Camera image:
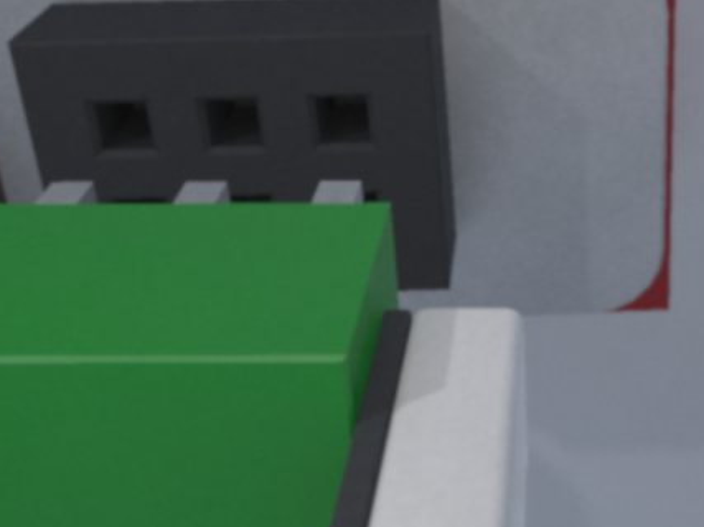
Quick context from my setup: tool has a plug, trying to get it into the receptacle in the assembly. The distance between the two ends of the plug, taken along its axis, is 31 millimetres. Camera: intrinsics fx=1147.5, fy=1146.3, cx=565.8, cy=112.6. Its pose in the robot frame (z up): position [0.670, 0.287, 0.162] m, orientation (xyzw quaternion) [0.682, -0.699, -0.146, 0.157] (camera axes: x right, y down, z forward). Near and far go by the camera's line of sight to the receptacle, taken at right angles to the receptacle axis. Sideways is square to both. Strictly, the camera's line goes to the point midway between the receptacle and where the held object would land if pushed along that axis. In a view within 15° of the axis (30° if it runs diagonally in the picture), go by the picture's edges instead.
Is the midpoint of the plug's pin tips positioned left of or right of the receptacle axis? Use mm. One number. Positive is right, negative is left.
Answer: 1.7
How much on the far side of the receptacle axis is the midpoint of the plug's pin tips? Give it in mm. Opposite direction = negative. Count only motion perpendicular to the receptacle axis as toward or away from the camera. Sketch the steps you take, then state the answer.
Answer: Leading end at [218, 255], receptacle at [239, 174]
Gap along the axis ≈ 22.9 mm
Pushed straight in, it lands at [271, 145]
Its miss has a component of 39.4 px toward the camera
Scale that way ≈ 7.87 px/mm
Offset = 39.4 / 7.87 = 5.0 mm
Final answer: -5.0
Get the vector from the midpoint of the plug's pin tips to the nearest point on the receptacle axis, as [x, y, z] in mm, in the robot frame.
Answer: [-3.5, 4.0, 0.0]
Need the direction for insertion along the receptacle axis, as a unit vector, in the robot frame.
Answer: [0.00, 0.00, -1.00]
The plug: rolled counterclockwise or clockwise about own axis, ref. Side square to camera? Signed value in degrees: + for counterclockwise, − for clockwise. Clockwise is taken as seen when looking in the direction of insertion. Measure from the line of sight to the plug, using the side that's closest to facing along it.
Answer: 30
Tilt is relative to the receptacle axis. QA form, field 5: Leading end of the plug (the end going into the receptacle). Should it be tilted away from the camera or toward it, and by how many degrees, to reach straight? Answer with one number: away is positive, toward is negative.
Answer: 2°
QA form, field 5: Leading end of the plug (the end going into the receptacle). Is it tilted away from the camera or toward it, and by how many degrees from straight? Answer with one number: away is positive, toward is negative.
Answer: -2°
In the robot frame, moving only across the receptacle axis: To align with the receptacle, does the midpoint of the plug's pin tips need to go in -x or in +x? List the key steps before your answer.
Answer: Move right ≈ -1.7 mm, along [-0.50, -0.87, 0.00]
Move away from the camera ≈ 5.0 mm, along [-0.87, 0.50, 0.00]
x: -1.7 × -0.5 + 5.0 × -0.87 = -3.5 mm
Final answer: -x
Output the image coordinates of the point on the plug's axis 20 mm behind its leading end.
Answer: [146, 398]
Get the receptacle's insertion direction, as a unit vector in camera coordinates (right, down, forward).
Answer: [-0.02, -0.42, 0.91]
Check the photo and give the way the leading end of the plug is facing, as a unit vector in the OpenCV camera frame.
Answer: [0.01, -0.43, 0.90]
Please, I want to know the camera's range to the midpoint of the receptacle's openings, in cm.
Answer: 13.3 cm
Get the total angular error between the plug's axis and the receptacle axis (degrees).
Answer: 2
